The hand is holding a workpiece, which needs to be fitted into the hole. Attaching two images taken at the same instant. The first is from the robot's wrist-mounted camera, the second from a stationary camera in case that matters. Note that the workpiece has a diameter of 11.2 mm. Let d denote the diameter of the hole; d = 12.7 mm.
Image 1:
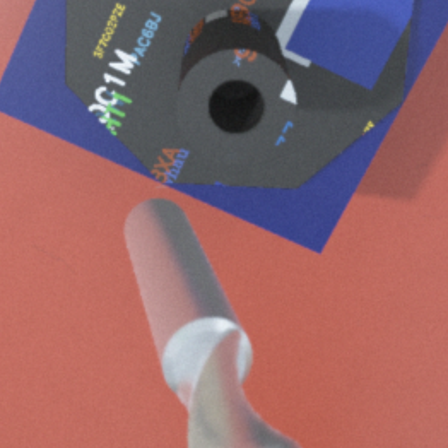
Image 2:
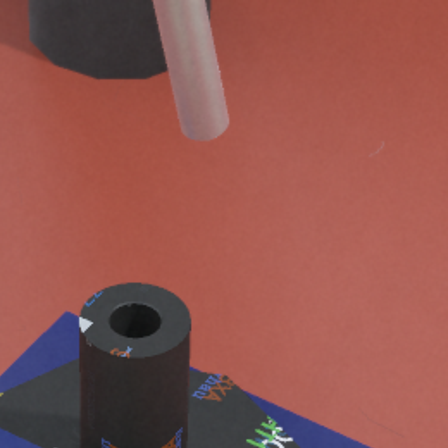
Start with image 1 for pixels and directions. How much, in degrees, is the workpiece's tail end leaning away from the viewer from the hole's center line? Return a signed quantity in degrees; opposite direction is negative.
-5.0

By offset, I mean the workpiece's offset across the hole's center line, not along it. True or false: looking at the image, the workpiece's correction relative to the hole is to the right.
True

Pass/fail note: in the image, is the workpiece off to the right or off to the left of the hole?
Off to the left

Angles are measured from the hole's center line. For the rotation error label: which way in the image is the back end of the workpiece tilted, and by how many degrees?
Right, 10.1°

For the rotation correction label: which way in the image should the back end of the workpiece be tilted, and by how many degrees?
Left, 10.1°

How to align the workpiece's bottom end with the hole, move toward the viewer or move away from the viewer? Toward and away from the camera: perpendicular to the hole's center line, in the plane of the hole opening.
Toward

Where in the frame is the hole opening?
[236, 107]

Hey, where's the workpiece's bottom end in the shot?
[155, 227]

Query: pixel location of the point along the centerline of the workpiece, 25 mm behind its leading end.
[176, 279]

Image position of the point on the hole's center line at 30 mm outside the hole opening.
[239, 150]

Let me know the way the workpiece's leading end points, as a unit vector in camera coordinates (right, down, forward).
[-0.20, -0.19, 0.96]

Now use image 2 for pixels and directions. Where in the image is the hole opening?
[135, 319]

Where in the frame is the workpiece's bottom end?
[205, 127]

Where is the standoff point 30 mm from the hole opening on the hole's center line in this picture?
[136, 223]

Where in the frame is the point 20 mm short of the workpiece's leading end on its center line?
[191, 60]

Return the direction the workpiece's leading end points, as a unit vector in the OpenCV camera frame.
[0.16, 0.61, 0.78]

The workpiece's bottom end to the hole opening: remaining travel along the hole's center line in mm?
55.8 mm

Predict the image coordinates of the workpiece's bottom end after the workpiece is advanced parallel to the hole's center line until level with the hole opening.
[199, 311]

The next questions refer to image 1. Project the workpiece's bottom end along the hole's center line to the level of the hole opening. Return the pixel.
[169, 130]
